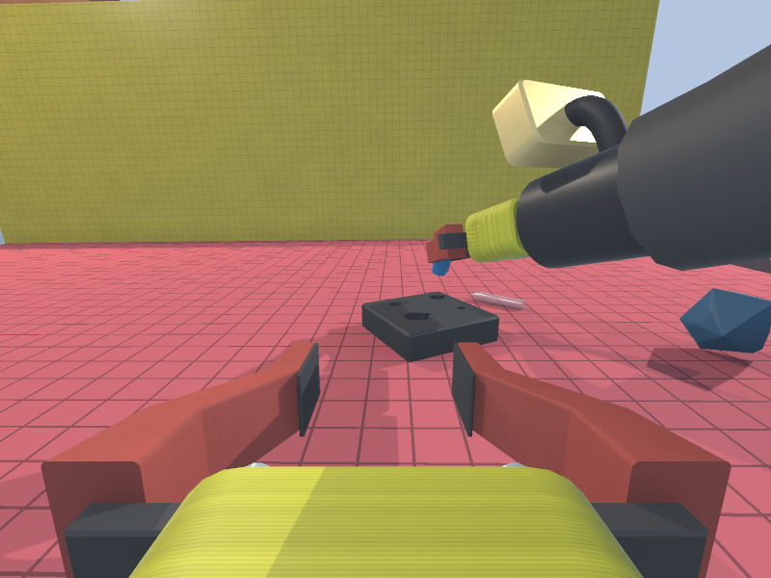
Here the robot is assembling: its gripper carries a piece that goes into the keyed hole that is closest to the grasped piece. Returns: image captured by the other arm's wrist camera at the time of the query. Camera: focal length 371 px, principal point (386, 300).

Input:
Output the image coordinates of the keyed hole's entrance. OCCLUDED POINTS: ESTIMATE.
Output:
(436, 297)
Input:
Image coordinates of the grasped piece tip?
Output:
(438, 272)
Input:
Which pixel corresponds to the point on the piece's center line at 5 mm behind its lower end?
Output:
(440, 267)
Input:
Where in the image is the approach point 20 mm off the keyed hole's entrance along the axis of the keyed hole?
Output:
(437, 275)
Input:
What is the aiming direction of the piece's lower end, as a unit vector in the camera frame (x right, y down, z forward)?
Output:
[-0.14, 0.83, 0.54]
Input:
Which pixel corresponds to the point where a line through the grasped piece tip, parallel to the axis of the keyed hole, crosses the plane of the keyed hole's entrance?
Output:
(438, 297)
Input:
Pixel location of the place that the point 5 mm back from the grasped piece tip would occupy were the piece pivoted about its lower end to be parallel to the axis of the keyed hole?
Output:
(439, 266)
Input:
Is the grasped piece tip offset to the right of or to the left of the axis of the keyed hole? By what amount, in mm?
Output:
right, 1.3 mm
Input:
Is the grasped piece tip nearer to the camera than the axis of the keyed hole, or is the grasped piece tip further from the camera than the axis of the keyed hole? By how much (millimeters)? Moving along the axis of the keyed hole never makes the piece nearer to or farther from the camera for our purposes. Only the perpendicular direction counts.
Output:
Unclear from this view: probably between 11.0 mm nearer and 2.0 mm further. I'd look again from closer, or from another side.
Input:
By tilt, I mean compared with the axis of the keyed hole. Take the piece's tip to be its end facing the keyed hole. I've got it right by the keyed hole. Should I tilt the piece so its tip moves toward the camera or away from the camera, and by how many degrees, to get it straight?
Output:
Tip toward the camera, 15°
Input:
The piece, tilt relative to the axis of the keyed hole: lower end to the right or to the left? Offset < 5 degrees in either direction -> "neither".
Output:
left
